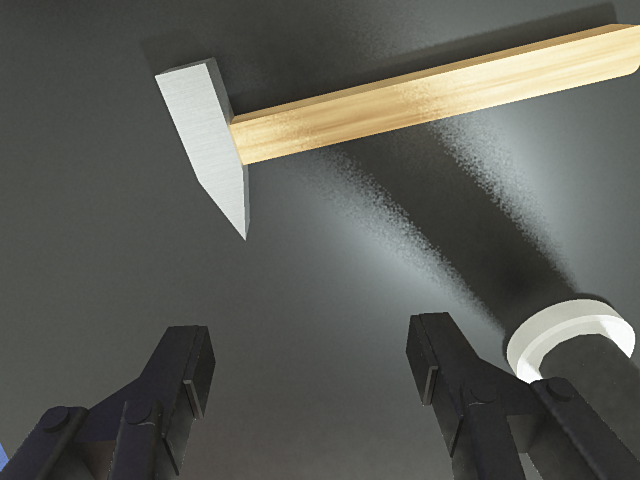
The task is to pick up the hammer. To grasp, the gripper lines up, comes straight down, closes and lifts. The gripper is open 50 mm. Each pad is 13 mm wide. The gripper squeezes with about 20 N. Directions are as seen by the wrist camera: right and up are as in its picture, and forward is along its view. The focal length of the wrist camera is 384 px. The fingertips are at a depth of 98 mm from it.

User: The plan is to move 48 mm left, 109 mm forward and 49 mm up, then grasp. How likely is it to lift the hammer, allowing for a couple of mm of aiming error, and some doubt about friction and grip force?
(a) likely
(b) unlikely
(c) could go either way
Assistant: c

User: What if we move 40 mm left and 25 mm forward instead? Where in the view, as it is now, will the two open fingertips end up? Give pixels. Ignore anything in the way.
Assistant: (108, 322) and (264, 314)

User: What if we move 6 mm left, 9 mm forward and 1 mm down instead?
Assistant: (197, 337) and (377, 328)

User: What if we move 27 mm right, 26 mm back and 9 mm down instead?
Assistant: (315, 427) and (578, 411)
